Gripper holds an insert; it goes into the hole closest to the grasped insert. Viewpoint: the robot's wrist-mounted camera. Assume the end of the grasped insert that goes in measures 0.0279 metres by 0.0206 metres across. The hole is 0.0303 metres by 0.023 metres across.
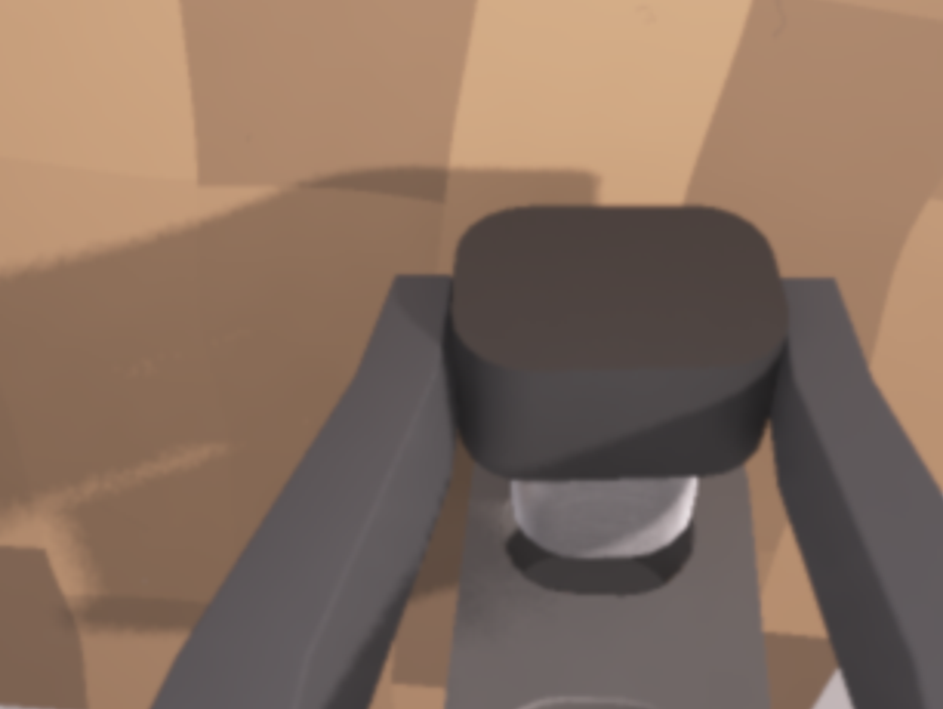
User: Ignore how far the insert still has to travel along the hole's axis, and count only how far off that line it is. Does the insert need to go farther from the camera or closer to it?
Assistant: Farther from the camera, by 0.9 mm.
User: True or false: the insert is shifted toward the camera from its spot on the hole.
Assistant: True
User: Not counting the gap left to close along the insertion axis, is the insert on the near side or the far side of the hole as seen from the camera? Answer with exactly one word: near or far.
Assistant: near
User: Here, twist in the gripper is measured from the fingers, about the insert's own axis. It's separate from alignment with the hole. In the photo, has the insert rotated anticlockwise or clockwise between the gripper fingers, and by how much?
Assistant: It has rotated 5° anticlockwise between the fingers.
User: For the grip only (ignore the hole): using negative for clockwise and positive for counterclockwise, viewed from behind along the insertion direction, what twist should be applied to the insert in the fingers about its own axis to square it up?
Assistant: -5°
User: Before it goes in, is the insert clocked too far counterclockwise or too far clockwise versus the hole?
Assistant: counterclockwise
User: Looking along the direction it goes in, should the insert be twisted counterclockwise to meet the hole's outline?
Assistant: No.
